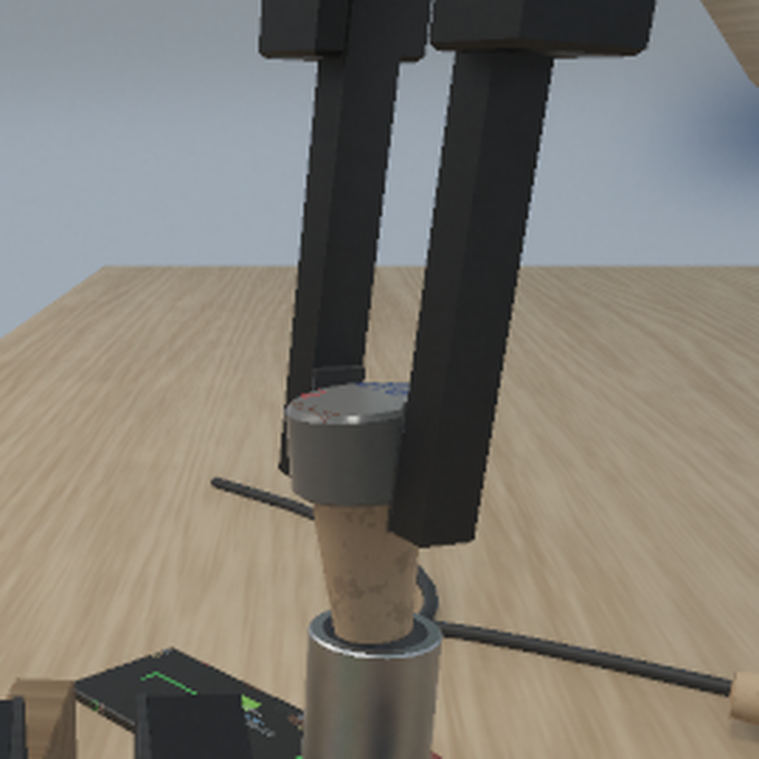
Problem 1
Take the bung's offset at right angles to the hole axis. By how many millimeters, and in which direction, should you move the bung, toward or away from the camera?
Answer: 3.7 mm away from the camera
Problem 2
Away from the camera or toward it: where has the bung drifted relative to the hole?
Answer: Toward it
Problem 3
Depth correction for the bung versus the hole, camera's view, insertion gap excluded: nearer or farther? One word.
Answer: farther
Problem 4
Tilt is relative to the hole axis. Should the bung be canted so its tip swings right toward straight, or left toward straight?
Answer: Left
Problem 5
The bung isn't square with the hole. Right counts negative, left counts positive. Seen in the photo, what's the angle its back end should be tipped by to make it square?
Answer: -6°
